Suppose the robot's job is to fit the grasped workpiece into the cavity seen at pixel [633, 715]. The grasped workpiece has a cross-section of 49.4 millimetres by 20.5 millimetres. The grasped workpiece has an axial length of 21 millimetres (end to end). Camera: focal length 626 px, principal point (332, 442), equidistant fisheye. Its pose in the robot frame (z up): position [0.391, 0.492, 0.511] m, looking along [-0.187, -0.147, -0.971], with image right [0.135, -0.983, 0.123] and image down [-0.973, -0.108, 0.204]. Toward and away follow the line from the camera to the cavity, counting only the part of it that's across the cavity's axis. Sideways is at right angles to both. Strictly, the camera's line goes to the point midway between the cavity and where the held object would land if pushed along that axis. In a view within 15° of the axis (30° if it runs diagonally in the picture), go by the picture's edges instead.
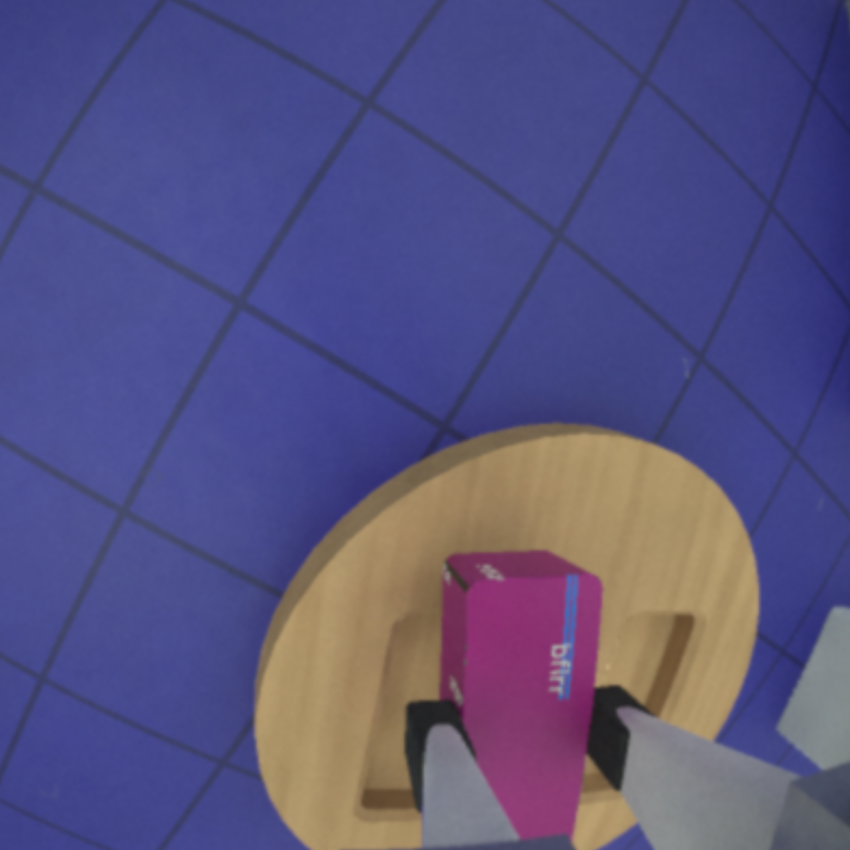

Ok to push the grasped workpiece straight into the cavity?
Not yet. Swing the grasped workpiece's tail end 14° farther from the camera, pivoting on its leading end. Turn it 8° clockwise, as seen from its tail end. Shift the grasped workpiece 17.8 mm right and 43.3 mm farther from the camera. Then guide it straight in.

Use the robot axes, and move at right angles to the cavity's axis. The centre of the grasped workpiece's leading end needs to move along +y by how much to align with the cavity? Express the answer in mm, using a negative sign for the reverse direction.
-43.8

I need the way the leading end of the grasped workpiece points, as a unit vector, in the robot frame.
[-0.18, -0.16, -0.97]

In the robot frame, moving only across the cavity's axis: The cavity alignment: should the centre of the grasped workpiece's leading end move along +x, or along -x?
-x

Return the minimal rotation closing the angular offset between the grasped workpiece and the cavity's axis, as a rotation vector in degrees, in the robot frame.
[9, -11, 0]
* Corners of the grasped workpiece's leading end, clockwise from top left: (442, 553), (556, 549), (536, 792), (433, 802)
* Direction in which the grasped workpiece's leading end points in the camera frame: [0.01, 0.00, 1.00]
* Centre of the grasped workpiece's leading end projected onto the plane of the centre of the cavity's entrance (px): (479, 659)
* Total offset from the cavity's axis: 46.8 mm
